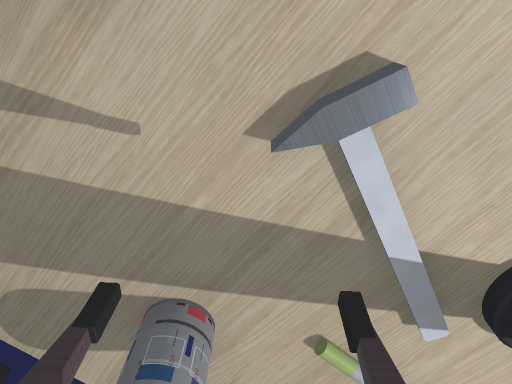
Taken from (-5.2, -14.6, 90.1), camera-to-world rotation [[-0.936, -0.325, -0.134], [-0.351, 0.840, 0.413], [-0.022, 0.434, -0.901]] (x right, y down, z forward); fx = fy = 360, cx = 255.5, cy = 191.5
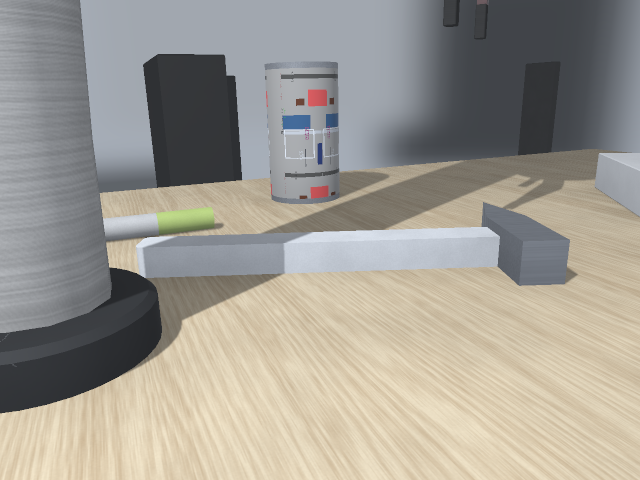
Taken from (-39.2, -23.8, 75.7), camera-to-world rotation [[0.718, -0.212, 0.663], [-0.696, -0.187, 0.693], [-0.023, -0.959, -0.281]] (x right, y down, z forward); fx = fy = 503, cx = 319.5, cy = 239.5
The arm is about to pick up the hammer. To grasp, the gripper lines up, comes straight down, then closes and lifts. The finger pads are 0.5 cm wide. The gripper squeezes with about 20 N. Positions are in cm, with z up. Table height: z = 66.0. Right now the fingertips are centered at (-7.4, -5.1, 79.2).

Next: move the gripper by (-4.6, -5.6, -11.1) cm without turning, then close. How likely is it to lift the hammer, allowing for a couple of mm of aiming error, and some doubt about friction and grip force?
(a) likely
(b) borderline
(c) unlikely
b
